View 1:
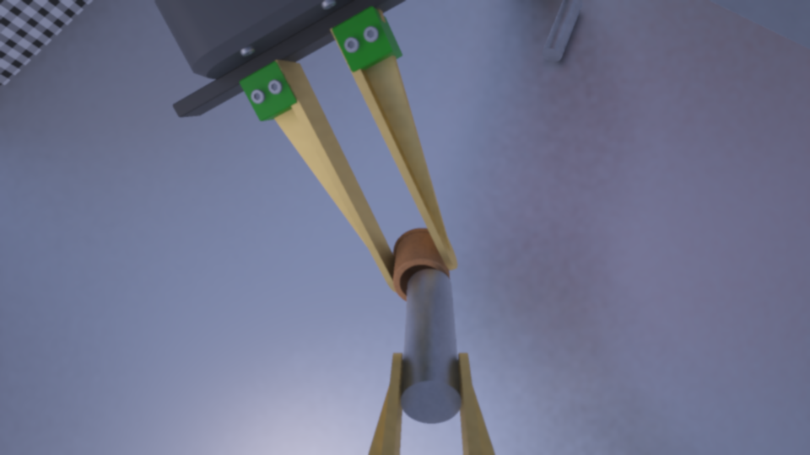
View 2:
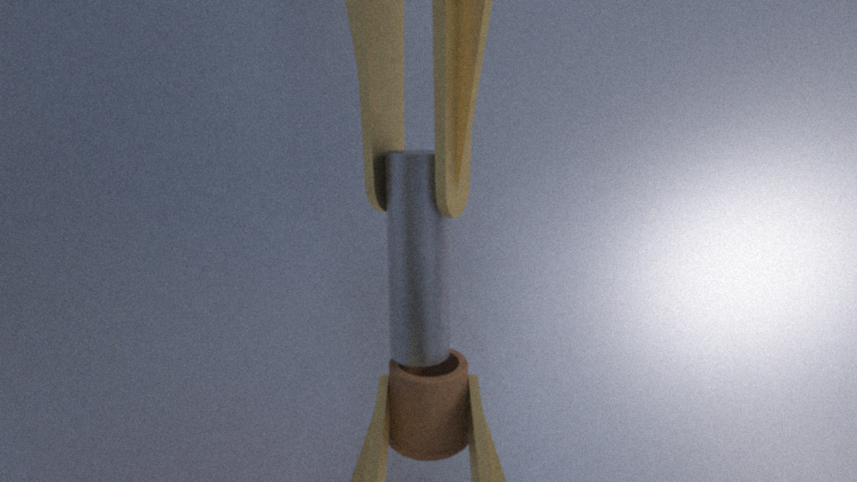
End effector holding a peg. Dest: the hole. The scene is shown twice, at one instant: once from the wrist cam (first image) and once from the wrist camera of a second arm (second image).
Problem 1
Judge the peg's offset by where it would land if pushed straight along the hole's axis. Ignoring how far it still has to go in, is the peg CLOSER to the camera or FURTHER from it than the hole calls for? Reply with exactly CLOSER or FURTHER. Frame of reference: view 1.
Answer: FURTHER
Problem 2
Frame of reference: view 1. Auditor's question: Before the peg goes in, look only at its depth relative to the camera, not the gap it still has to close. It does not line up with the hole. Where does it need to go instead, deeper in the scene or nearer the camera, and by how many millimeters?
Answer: Nearer the camera, 0.8 mm
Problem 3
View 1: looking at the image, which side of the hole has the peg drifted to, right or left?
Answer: right
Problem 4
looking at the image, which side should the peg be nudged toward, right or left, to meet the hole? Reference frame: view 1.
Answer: left
